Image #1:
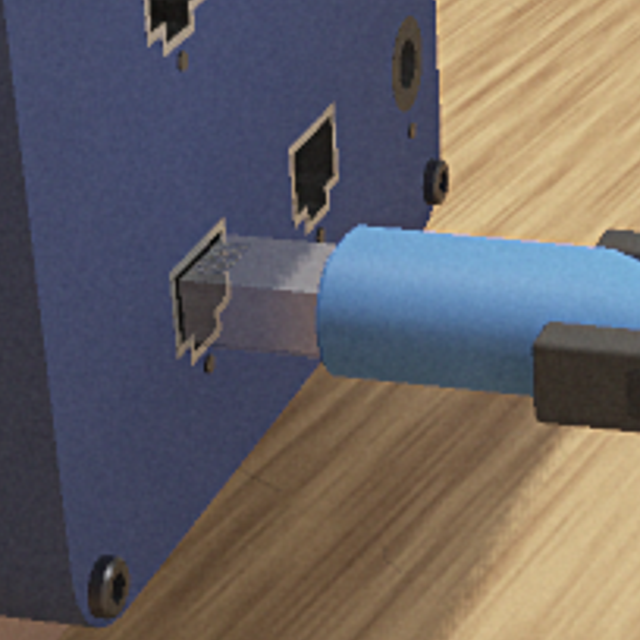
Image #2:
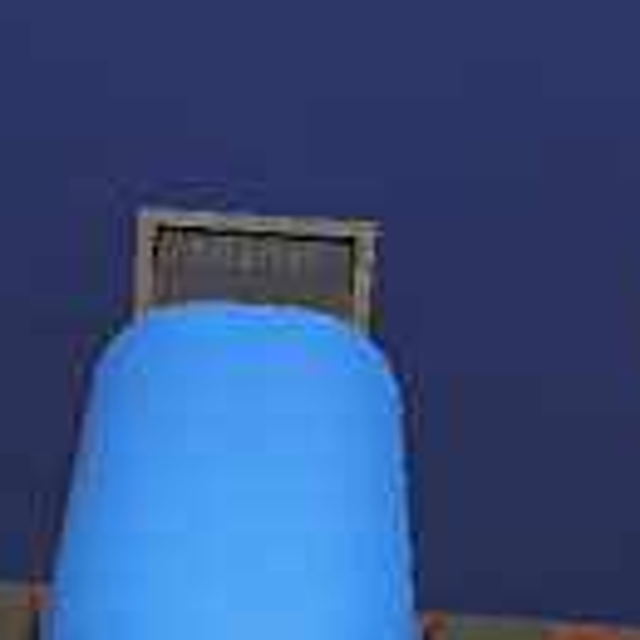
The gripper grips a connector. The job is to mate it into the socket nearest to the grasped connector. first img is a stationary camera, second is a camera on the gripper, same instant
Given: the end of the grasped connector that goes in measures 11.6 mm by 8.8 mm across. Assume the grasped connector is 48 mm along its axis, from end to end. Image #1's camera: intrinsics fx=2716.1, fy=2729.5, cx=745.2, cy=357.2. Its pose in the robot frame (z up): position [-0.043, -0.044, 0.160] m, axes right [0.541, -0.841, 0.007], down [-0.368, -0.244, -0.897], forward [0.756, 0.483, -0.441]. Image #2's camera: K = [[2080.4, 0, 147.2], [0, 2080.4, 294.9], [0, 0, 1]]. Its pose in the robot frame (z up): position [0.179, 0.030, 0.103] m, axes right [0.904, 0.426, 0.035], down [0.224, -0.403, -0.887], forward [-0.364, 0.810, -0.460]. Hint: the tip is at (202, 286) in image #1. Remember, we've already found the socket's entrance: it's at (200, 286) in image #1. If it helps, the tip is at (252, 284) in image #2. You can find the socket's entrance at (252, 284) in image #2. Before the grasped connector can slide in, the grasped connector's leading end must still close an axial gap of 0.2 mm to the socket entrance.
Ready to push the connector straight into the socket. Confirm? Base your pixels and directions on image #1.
Yes. It's lined up and straight, so slide it straight in.
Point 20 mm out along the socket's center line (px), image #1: (389, 305)
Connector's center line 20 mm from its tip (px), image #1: (390, 304)
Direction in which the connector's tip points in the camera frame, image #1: [-0.98, -0.10, 0.18]
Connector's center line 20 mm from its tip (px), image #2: (241, 455)
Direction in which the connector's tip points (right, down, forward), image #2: [0.07, -0.46, 0.89]
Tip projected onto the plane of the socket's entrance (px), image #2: (252, 283)
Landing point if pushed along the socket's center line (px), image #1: (200, 286)
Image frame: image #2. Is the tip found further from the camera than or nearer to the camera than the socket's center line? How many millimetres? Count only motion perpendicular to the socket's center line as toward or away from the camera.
0 mm
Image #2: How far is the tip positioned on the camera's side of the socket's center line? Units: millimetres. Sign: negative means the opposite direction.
0
